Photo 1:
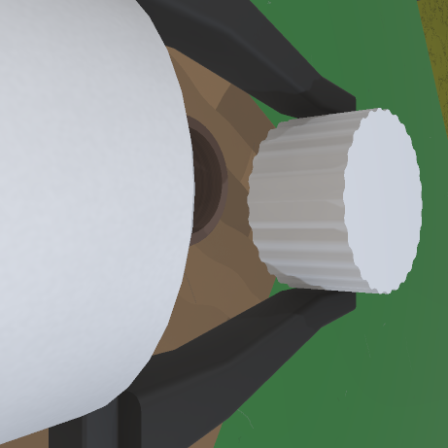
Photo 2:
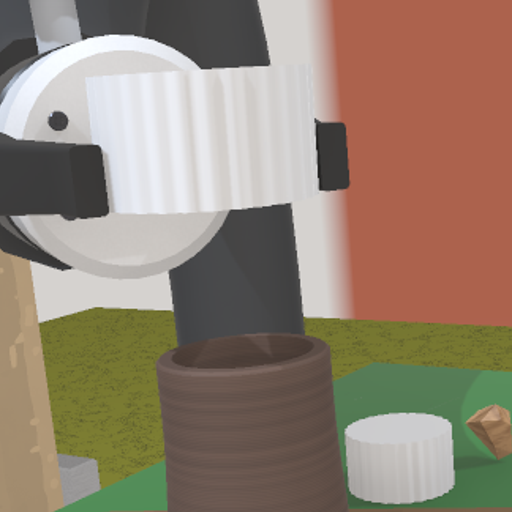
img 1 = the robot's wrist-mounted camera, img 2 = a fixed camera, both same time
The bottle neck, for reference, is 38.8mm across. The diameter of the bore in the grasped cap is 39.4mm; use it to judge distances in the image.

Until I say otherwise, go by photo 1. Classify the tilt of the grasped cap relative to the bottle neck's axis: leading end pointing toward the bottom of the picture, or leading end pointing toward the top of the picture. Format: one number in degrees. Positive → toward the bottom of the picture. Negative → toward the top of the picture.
1
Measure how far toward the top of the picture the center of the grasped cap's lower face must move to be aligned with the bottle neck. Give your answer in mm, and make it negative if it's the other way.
7
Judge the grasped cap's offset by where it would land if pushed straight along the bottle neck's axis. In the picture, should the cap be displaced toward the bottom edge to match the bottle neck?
No
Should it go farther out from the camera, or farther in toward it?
Farther in toward the camera, 9 mm.
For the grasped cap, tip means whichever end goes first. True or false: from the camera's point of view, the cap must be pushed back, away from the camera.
False
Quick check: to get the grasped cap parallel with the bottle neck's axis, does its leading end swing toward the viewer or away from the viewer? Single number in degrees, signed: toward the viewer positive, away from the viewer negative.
-1
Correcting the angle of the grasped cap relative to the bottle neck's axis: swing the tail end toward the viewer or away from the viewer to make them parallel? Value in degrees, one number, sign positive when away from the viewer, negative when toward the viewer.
-1
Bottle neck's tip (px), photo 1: [183, 180]
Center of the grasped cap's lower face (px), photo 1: [301, 203]
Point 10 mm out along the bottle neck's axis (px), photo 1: [208, 179]
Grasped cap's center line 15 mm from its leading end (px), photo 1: [350, 202]
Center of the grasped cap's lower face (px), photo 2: [209, 199]
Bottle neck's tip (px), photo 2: [242, 351]
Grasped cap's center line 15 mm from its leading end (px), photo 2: [203, 125]
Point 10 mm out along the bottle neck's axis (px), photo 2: [238, 307]
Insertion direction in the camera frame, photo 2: [0.08, 0.97, 0.24]
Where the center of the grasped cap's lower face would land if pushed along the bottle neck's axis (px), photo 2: [226, 364]
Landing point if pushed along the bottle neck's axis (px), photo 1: [207, 205]
